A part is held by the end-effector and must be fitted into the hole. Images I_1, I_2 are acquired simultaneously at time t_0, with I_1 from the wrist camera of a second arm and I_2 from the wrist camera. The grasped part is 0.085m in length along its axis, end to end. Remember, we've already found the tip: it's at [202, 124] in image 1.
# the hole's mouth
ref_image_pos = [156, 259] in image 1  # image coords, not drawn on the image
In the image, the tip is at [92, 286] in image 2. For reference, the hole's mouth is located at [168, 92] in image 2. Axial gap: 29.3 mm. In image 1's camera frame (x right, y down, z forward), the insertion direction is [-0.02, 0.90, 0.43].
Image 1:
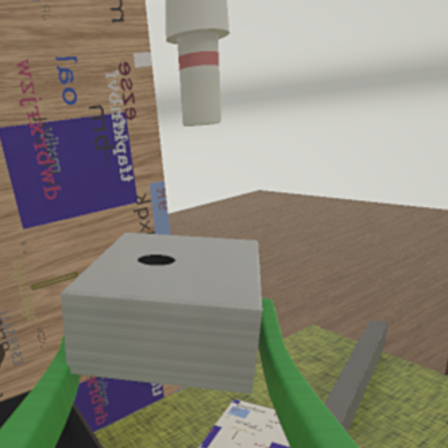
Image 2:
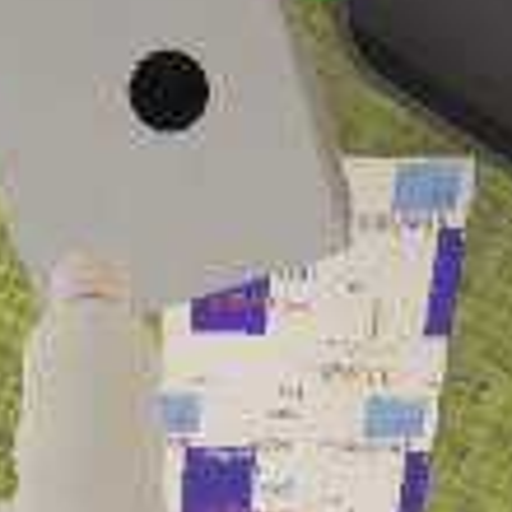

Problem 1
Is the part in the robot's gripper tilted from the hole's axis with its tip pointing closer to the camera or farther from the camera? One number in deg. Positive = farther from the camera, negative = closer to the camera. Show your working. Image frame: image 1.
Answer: Tip at [202, 124]
20 mm back along its center line: [196, 18]
If it were straight, that would be at [207, 16]
The difference has a component of 1.2 px farther from the camera
At about 0.99 px/mm, that's 1.2 / 0.99 = 1.2 mm
Its tail end leans asin(1.2 / 20) = 3° that way, so its tip points closer to the camera
Answer: -3
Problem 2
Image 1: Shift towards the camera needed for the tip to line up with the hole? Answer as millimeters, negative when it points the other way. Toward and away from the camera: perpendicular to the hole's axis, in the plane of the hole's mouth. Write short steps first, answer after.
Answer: Image 1: tip at [202, 124], hole at [156, 259]
Image 2: tip at [92, 286], hole at [168, 92]
Let g be the gap along the axis, d the offset away from image 1's camera, and s the offset to the right in image 1
s ≈ 9.4 mm
In image 1 it looks 29.7 mm out along the axis: 0.95 g + 0.3 d - 0.01 s = 29.7
In image 2 it looks -2.6 mm across the axis (right is positive): 0.68 d - 0.73 s = -2.6
Solving: g = 29.4 mm, d = 6.3 mm
Answer: 6.3
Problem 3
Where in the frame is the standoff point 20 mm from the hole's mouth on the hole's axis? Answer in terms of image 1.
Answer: [157, 171]
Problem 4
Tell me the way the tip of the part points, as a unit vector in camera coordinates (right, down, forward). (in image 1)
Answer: [0.09, 0.93, 0.37]
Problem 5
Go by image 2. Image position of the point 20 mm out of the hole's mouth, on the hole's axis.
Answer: [151, 157]
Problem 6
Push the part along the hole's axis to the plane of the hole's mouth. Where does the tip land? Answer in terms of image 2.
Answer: [123, 179]
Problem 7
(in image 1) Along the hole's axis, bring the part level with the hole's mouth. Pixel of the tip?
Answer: [195, 253]
